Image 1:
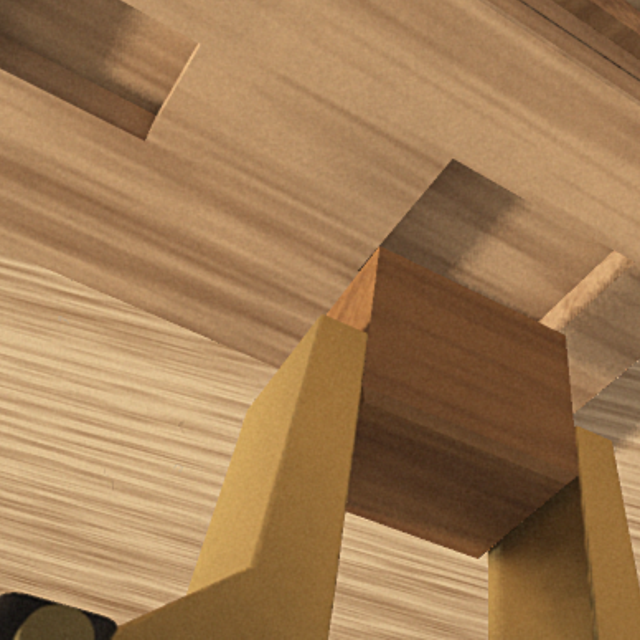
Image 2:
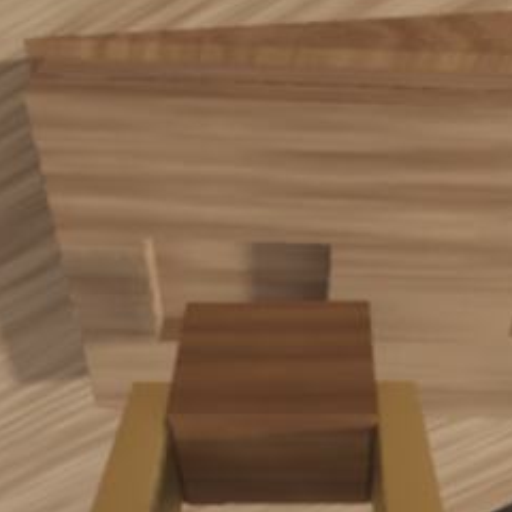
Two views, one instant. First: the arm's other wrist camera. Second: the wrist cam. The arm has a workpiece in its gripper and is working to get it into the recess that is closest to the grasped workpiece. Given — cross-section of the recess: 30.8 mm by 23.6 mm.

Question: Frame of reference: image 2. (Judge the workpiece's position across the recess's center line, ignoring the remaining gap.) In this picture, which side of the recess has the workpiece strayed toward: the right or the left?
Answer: It has strayed toward the right.
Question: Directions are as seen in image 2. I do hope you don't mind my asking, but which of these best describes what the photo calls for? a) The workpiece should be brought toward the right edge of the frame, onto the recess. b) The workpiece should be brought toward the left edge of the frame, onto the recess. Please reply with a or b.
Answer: b
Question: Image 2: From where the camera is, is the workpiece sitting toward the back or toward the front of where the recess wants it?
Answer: front
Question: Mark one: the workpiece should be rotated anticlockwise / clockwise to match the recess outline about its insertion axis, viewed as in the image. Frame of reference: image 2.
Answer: clockwise
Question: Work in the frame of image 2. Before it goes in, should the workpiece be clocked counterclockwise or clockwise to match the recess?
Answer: clockwise
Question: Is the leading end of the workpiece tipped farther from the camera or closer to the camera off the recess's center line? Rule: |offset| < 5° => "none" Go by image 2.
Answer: none
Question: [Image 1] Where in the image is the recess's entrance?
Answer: (496, 266)
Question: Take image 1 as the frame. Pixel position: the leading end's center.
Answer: (434, 334)
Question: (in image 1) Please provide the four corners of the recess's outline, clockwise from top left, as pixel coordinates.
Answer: (452, 158), (634, 262), (532, 356), (358, 270)
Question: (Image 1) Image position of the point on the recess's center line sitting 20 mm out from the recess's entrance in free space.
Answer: (498, 375)
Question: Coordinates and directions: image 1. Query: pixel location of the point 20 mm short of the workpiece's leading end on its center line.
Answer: (427, 464)
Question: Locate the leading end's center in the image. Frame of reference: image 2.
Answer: (280, 343)
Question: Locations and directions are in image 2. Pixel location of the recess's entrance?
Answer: (239, 295)
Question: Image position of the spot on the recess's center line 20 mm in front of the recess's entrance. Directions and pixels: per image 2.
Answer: (229, 382)
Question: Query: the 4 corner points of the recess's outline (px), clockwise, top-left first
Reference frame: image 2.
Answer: (142, 238), (331, 244), (326, 345), (157, 341)
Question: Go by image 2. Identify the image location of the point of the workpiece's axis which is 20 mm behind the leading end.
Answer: (275, 448)
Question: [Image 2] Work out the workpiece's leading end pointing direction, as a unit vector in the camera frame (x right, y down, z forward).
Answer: [0.00, -0.65, 0.76]
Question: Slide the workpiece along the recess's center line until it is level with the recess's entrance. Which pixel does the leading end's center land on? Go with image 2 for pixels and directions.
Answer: (284, 282)
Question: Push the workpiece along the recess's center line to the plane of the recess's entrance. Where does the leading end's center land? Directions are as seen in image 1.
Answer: (437, 257)
